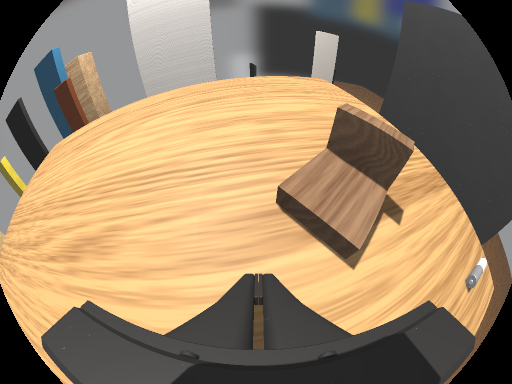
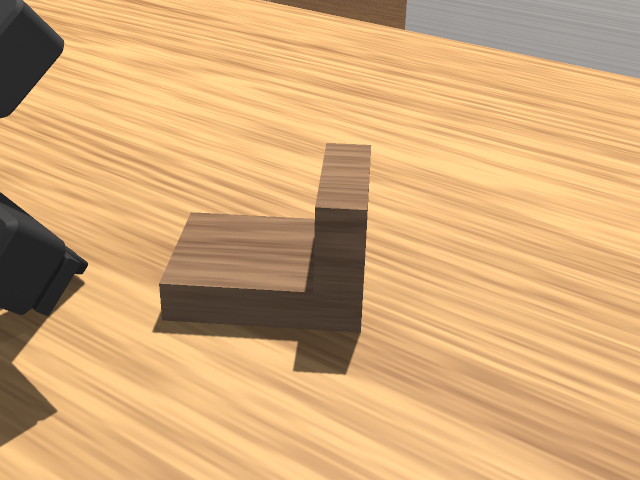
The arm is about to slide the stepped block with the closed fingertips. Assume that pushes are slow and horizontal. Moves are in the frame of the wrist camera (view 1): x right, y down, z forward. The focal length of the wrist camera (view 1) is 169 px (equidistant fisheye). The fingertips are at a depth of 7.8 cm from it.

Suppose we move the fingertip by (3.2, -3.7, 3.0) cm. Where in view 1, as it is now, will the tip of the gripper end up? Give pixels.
(306, 200)

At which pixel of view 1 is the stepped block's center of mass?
(352, 172)

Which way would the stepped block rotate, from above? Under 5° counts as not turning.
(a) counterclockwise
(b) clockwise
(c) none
b
